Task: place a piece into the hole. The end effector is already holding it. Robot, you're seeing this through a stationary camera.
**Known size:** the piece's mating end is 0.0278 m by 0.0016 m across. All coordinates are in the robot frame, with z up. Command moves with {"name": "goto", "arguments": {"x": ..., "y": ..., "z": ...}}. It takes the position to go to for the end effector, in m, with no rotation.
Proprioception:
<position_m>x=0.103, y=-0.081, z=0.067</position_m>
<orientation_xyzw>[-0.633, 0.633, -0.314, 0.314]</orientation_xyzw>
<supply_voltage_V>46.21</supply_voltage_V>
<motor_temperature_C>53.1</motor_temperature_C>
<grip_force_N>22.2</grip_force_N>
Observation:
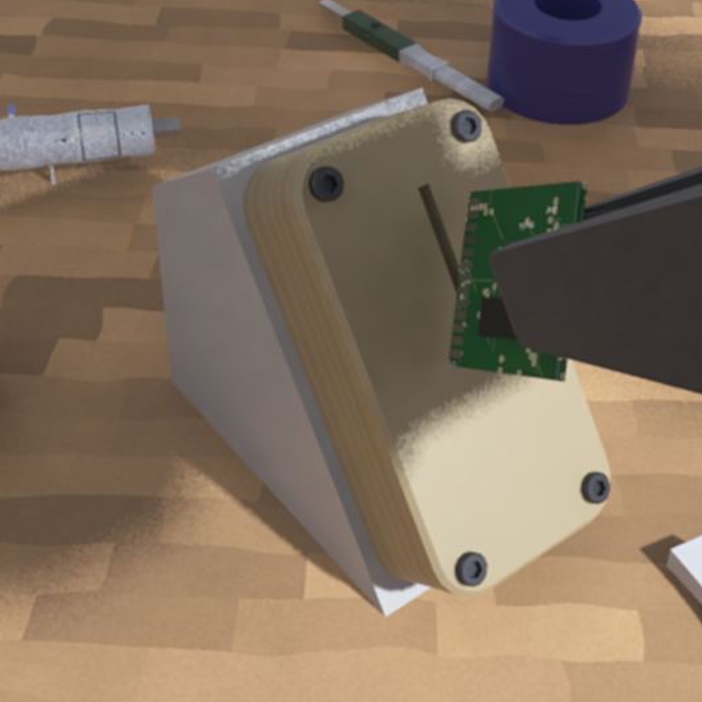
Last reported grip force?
22.2 N
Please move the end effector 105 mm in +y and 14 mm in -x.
{"name": "goto", "arguments": {"x": 0.089, "y": 0.024, "z": 0.067}}
